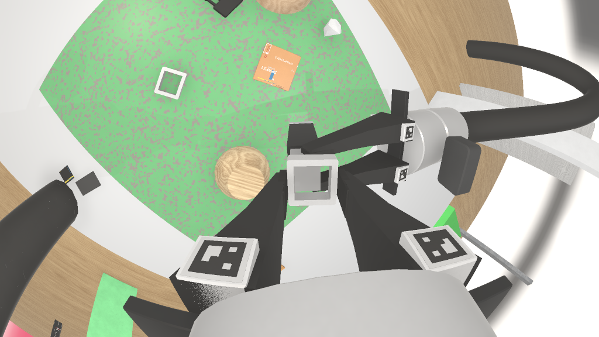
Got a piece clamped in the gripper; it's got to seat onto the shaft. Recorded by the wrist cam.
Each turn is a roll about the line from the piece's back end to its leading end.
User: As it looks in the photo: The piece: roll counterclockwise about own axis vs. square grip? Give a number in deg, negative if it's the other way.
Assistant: 0

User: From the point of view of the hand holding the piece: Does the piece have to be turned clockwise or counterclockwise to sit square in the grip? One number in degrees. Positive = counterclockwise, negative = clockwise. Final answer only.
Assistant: 0
